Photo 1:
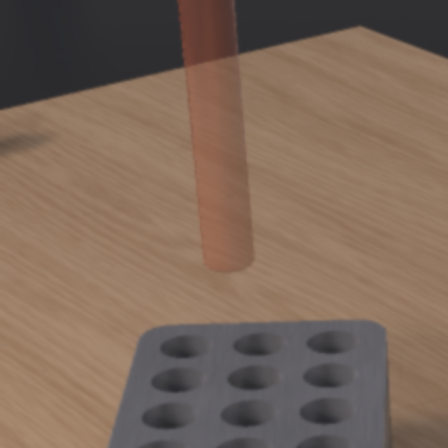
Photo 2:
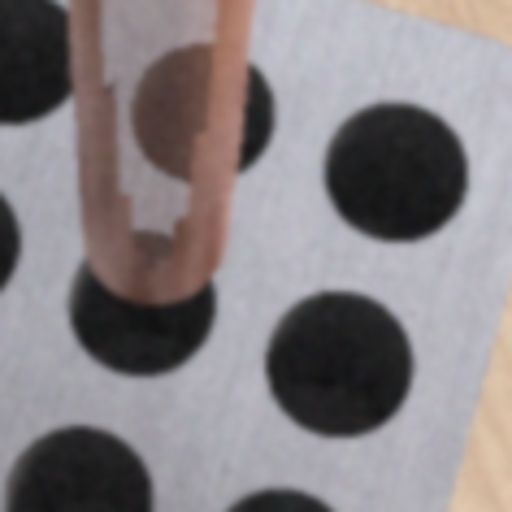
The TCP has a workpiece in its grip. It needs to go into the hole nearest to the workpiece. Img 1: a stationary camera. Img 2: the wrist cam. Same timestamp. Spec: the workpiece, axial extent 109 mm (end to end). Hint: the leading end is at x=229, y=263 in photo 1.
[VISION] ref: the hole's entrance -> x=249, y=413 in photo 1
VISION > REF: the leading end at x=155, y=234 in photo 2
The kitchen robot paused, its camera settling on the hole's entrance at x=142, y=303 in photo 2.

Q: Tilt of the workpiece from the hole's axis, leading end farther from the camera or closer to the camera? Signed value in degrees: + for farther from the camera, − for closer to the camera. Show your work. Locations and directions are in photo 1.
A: If it were straight, the workpiece would be seen about 67° from end-on
It's seen about 65° from end-on
Its back end leans 67 - 65 = 2° closer to the camera, so its leading end points farther from the camera
Final answer: 2
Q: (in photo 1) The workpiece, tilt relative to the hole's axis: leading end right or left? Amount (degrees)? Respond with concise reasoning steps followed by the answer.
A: Leading end at x=229, y=263
50 mm back along its center line: x=212, y=73
If it were straight, that would be at x=212, y=71
The difference has a component of 0.1 px right
At about 4.23 px/mm, that's 0.1 / 4.23 = 0.0 mm
Its back end leans asin(0.0 / 50) = 0° that way
Final answer: 0 degrees
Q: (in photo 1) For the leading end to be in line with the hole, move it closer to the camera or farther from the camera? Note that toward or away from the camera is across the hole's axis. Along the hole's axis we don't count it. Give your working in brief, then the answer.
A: Photo 1: leading end at x=229, y=263, hole at x=249, y=413
Photo 2: leading end at x=155, y=234, hole at x=142, y=303
Let g be the gap along the axis, d the offset away from photo 1's camera, and s the offset to the right in photo 1
s ≈ -1.8 mm
In photo 1 it looks 38.3 mm out along the axis: 0.88 g + 0.47 d = 38.3
In photo 2 it looks 5.9 mm out along the axis: 0.21 g - 0.96 d + 0.19 s = 5.9
Solving: g = 42.1 mm, d = 2.7 mm
Final answer: Closer
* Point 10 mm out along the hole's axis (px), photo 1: x=246, y=379
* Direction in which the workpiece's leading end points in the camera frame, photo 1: [-0.01, 0.87, 0.50]
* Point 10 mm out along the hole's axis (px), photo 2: x=142, y=280
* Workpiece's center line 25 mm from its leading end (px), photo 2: x=157, y=151
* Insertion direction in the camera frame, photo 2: [-0.04, 0.35, 0.93]
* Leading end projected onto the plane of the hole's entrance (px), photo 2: x=154, y=334
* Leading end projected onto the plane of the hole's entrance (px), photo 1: x=242, y=408
